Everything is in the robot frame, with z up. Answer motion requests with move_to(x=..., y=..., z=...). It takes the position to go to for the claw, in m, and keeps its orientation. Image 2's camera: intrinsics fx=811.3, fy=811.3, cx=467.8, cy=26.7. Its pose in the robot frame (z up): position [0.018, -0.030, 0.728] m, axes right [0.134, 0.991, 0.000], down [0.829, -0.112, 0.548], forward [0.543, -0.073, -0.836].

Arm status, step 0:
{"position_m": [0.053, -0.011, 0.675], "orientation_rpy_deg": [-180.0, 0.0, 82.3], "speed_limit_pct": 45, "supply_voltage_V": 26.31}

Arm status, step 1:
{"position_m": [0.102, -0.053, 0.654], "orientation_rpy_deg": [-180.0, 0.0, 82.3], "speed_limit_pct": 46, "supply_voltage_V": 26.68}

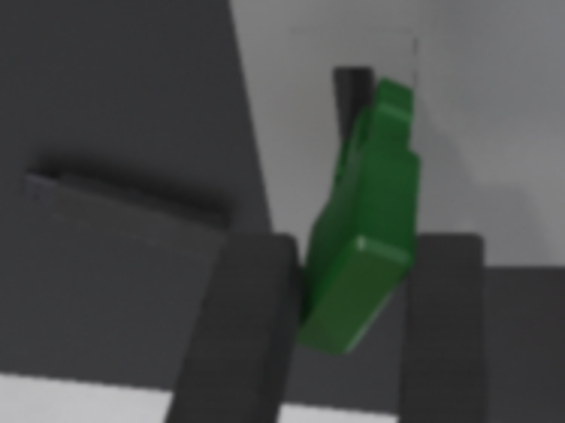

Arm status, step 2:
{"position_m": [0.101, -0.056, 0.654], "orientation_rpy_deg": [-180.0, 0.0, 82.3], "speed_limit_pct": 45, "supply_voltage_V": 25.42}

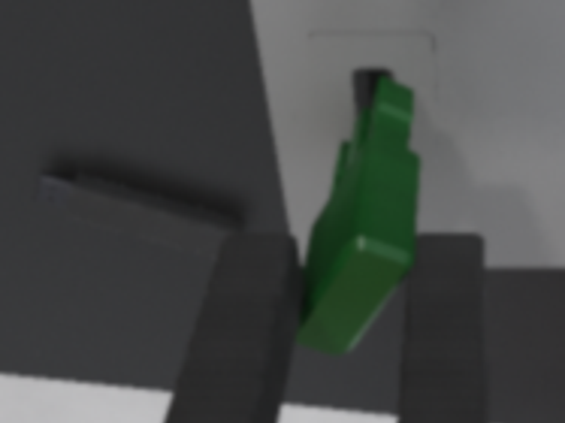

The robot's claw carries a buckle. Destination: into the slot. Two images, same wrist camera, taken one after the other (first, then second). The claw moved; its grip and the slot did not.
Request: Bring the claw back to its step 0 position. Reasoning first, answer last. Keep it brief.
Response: Now at [0.101, -0.056, 0.654]
Move by [-0.048, 0.045, 0.021]
x: 0.101 - 0.048 = 0.053
y: -0.056 + 0.045 = -0.011
z: 0.654 + 0.021 = 0.675
So: move_to(x=0.053, y=-0.011, z=0.675)
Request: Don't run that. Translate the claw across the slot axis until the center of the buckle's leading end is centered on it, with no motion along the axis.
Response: move_to(x=0.101, y=-0.056, z=0.654)
